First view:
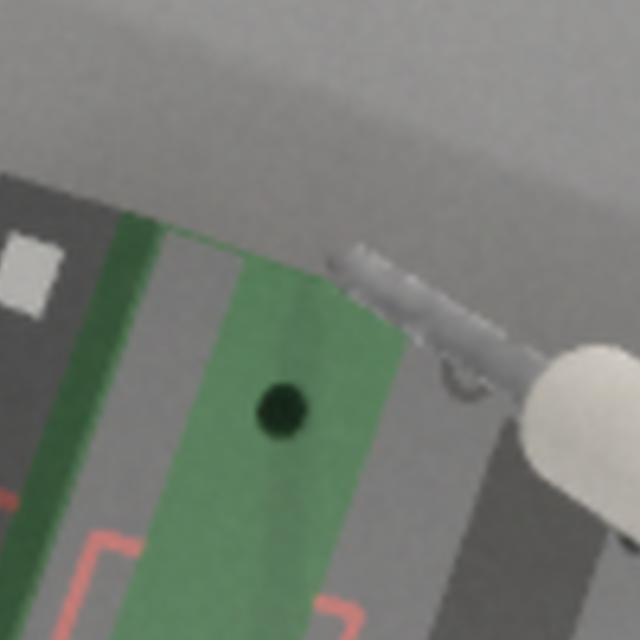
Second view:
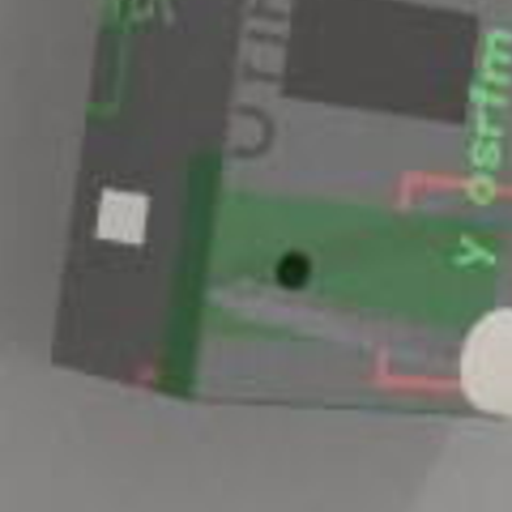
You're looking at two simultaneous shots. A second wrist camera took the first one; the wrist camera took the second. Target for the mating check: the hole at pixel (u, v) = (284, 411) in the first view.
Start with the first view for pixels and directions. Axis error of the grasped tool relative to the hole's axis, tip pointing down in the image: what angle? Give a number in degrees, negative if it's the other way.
-7
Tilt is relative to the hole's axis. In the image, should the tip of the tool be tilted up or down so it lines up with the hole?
down
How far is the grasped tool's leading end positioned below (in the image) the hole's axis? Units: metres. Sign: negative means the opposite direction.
-0.009
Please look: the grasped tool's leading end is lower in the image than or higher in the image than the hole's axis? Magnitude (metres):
higher, 0.009 m
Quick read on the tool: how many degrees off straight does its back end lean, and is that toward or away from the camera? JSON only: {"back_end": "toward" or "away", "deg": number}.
{"back_end": "toward", "deg": 2}
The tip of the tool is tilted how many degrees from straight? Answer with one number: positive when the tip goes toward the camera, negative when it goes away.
-2°
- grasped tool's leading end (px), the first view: (326, 252)
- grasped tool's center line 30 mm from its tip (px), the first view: (563, 401)
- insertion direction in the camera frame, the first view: [-0.55, -0.09, 0.83]
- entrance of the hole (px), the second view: (294, 271)
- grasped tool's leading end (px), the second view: (206, 291)
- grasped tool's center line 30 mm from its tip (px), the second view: (471, 353)
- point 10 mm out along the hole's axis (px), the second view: (364, 284)
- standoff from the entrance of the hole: 0.002 m
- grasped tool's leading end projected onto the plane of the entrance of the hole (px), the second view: (191, 288)
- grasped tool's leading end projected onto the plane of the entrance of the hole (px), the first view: (308, 247)
